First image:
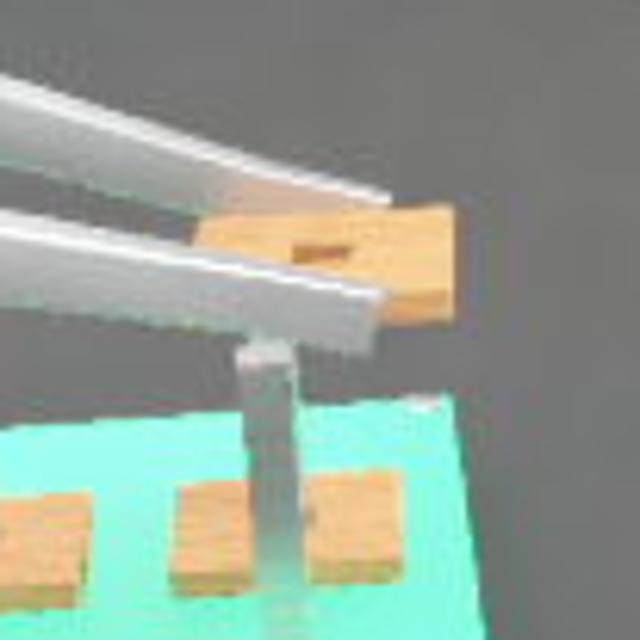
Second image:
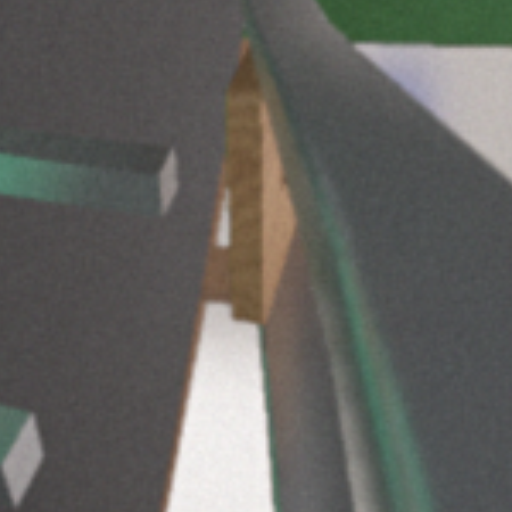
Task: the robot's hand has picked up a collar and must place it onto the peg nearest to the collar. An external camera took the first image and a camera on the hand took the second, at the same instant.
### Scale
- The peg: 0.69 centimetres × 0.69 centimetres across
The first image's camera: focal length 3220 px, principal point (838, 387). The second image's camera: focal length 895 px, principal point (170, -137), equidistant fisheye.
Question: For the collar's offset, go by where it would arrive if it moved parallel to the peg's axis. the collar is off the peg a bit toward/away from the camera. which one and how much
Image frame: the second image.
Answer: away, 7.5 mm
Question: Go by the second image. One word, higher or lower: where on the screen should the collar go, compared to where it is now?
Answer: lower
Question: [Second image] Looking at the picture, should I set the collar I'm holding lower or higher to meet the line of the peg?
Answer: lower
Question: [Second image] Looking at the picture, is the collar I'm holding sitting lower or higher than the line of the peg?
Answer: higher
